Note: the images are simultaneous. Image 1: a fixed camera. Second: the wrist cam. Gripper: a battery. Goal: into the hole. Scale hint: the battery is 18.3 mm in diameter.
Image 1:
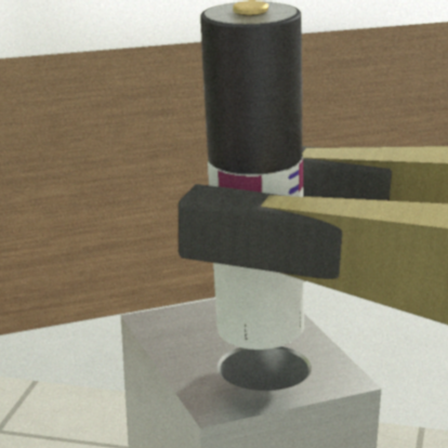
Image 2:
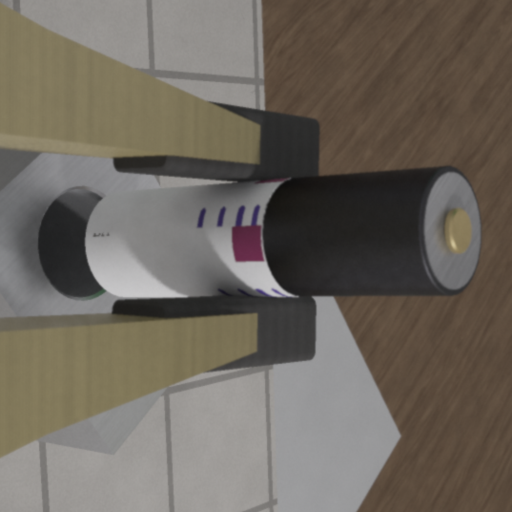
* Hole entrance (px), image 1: [264, 366]
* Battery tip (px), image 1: [260, 328]
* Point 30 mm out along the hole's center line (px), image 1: [267, 236]
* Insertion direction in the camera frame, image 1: [-0.02, 0.86, 0.51]
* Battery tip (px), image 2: [123, 244]
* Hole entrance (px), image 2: [83, 243]
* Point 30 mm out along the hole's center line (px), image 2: [208, 246]
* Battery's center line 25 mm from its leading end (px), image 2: [234, 239]
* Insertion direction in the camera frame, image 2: [-0.81, -0.05, 0.58]
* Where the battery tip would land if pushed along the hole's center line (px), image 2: [88, 243]
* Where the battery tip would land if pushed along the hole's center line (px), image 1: [260, 366]
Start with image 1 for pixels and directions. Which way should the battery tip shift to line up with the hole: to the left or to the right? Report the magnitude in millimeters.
Right, 1 mm
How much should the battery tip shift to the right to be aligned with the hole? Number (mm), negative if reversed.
1
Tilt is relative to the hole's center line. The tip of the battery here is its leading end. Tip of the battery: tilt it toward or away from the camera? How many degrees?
Toward, 2°
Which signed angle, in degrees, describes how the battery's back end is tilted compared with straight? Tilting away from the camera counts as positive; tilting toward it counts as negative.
-2°
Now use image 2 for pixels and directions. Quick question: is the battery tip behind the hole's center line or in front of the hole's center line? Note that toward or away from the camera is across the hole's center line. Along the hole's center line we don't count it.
Behind
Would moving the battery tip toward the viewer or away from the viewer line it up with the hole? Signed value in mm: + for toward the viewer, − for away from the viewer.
1
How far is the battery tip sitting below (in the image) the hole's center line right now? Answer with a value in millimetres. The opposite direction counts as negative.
0
